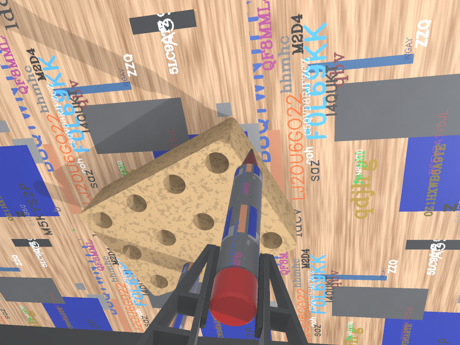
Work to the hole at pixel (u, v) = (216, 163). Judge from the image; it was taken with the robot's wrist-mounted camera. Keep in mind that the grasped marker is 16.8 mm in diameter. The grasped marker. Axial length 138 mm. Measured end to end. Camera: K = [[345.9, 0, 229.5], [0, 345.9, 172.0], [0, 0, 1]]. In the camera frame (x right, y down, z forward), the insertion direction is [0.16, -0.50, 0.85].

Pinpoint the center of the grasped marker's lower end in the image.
(251, 149)

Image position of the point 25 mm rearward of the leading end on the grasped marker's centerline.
(249, 165)

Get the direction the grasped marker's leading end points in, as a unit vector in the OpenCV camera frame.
[0.10, -0.47, 0.88]

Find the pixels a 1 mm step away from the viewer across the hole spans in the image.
1.2

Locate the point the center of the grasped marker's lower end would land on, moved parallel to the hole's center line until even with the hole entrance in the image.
(251, 149)

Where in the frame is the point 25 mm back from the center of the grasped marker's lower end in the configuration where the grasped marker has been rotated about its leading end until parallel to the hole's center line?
(247, 167)

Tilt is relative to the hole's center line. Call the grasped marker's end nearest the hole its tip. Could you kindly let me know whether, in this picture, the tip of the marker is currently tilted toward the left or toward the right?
The tip is tilted toward the left.

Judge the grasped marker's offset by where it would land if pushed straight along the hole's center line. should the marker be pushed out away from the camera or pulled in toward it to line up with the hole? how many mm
pushed out away from the camera, 19.1 mm

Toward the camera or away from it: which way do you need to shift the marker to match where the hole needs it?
Away

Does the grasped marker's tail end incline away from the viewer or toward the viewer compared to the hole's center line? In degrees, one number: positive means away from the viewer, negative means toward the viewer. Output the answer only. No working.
-3

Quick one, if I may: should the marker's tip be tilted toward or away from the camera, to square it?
Toward
